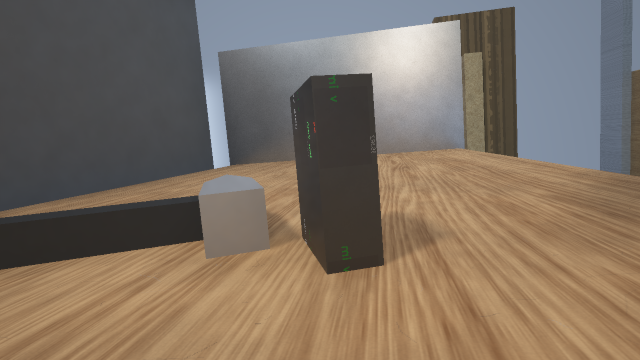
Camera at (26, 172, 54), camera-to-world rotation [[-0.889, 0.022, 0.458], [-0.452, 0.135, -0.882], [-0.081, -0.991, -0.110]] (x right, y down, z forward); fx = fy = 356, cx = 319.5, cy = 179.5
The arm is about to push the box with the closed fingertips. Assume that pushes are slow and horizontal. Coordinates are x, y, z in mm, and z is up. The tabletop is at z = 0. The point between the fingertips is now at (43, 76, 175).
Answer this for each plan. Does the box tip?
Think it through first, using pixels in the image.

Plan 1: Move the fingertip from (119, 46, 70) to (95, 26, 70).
Center of mass: (330, 170)
Path: (256, 107) to (325, 103)
The push is 70 mm up, and the edge of the base is 13 mm past the center of mass.
Tipping takes table friction over about 0.2, and most tables have more.
Answer: Yes
